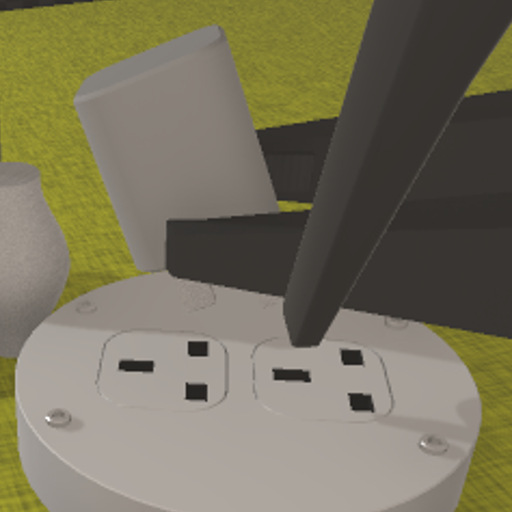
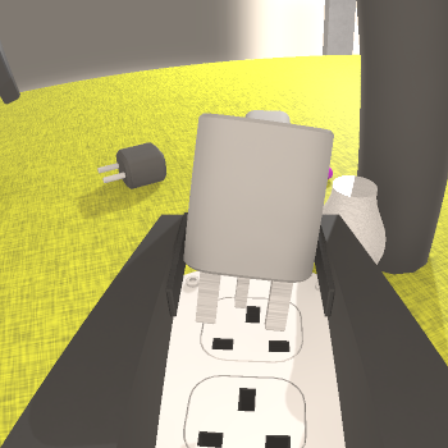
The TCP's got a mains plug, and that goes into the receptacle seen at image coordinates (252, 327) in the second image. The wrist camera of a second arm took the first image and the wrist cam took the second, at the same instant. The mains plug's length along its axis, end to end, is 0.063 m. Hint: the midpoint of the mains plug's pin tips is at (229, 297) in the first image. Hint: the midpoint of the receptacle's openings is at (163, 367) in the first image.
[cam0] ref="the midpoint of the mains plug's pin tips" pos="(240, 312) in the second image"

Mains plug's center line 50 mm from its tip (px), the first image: (166, 114)
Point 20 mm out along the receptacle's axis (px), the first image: (166, 305)
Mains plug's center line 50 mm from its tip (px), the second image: (259, 164)
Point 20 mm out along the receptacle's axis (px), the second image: (252, 291)
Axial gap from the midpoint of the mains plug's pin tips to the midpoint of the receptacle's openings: 25.2 mm
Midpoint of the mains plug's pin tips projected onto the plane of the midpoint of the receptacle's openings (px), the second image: (241, 358)
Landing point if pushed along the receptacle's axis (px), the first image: (221, 377)

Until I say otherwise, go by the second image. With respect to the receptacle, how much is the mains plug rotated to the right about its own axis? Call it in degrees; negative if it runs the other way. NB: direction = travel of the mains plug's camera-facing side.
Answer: 3

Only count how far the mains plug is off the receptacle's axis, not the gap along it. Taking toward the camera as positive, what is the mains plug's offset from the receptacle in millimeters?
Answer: 15.9 mm

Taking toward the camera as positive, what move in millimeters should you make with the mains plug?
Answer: -15.9 mm

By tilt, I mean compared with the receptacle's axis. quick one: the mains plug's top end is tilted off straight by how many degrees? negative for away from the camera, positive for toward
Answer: -21°

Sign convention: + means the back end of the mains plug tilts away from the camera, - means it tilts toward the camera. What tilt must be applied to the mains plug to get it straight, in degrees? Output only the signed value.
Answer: -21

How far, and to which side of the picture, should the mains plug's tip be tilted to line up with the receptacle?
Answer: 8° to the right

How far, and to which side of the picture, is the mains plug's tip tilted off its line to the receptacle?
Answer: 8° to the left

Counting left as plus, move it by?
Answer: -4.4 mm

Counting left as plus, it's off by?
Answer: 4.4 mm

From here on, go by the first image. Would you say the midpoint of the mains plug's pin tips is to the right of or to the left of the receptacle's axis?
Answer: Right

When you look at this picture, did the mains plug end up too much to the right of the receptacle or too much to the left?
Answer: right
